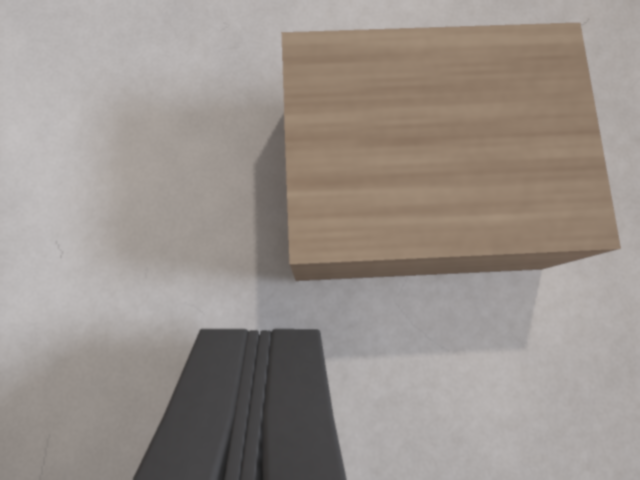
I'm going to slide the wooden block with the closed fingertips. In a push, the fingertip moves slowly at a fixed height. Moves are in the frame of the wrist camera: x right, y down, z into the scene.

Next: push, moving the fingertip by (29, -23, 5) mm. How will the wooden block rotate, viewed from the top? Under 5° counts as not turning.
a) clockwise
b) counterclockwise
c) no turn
c

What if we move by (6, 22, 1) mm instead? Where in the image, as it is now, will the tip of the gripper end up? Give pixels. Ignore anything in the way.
(294, 475)
